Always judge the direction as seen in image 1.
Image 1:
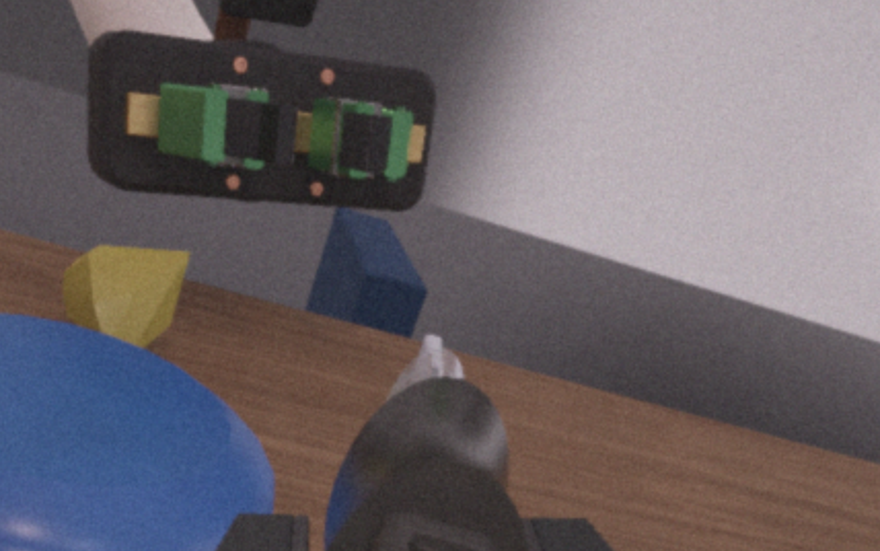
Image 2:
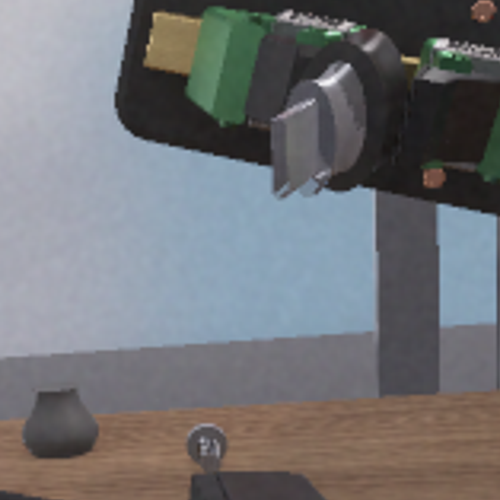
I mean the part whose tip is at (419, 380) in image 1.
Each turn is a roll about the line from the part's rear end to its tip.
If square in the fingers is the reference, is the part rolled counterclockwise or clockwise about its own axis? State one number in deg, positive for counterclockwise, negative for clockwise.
-16

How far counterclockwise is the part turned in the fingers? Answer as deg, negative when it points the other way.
-16
